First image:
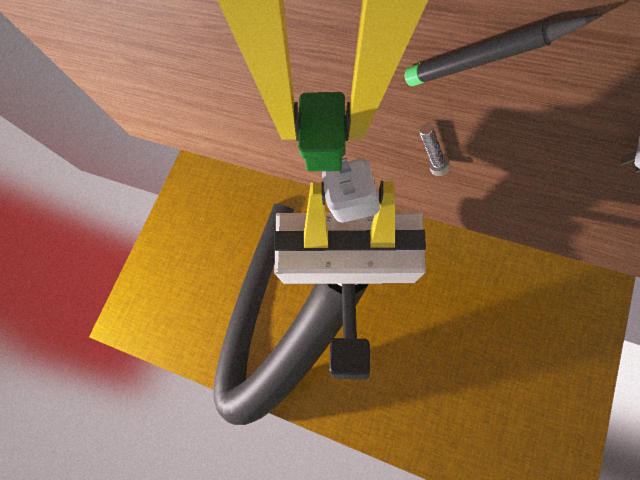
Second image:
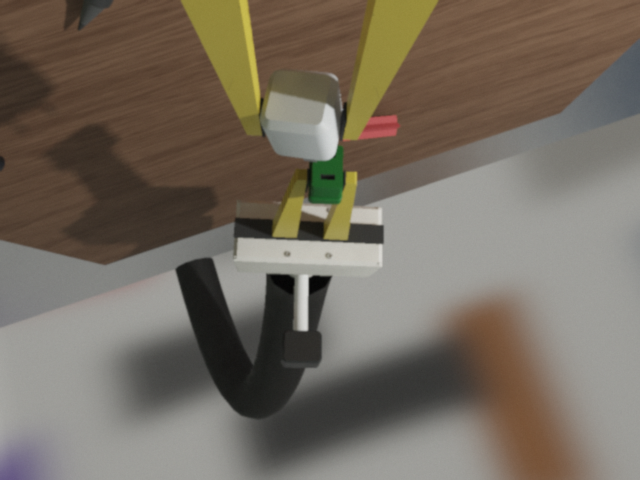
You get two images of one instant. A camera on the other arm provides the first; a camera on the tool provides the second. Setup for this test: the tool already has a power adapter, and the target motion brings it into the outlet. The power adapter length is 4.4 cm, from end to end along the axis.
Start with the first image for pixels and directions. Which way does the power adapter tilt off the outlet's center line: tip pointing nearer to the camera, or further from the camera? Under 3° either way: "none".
none
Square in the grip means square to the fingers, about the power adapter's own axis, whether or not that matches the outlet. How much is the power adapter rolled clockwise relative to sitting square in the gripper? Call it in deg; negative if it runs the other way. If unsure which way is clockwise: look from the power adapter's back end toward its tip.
9.7
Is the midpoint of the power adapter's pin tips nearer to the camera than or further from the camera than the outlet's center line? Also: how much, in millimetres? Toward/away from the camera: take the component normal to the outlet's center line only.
2.0 mm nearer
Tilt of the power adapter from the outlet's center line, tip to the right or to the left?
left
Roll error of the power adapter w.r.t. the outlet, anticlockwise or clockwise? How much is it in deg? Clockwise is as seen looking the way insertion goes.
9.7° clockwise
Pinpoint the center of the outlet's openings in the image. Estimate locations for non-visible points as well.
(324, 147)
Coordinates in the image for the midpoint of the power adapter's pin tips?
(342, 170)
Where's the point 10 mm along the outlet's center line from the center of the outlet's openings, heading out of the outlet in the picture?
(325, 156)
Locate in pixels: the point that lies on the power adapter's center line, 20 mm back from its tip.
(349, 185)
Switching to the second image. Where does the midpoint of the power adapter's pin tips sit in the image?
(313, 148)
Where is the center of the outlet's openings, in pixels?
(327, 165)
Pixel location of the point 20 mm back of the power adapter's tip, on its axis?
(307, 127)
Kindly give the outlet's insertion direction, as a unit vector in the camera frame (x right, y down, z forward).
[-0.05, 0.24, 0.97]
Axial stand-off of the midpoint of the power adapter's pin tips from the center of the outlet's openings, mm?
23.7 mm
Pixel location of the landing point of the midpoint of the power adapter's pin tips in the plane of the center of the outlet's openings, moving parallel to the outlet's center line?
(311, 168)
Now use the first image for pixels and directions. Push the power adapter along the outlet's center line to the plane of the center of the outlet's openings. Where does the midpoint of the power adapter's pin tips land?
(342, 150)
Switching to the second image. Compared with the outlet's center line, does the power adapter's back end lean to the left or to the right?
left
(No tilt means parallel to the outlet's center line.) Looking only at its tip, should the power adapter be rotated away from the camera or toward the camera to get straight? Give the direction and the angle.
Toward the camera, 1.5°
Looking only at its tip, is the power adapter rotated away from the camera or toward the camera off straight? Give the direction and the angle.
Away from the camera, 1.5°
